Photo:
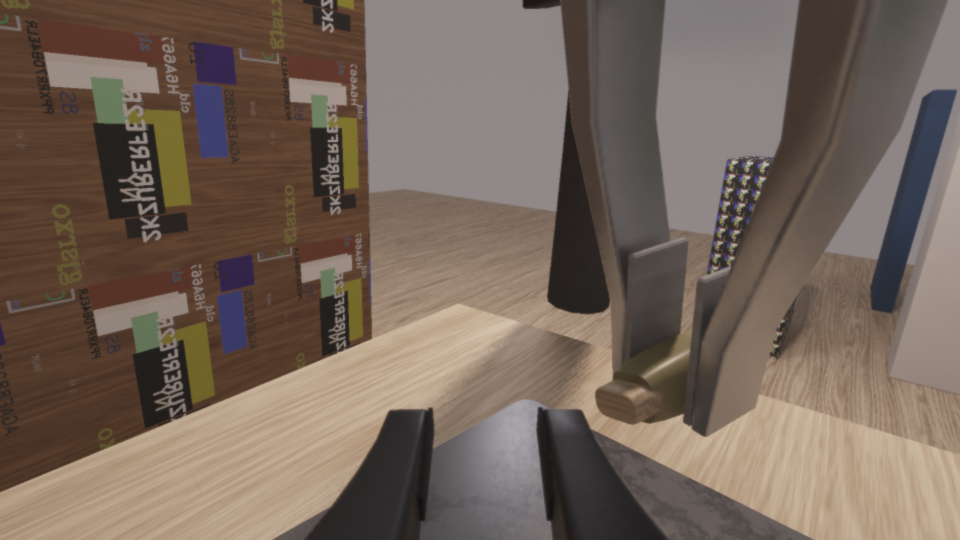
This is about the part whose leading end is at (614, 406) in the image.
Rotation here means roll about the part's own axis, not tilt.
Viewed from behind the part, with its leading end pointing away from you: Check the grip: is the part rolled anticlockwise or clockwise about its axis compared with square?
clockwise
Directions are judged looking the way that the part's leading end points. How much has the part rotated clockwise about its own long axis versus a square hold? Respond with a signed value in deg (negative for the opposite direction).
17
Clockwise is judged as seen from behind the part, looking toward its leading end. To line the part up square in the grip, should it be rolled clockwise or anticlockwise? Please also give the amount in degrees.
anticlockwise, 17°
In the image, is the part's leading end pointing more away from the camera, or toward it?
toward
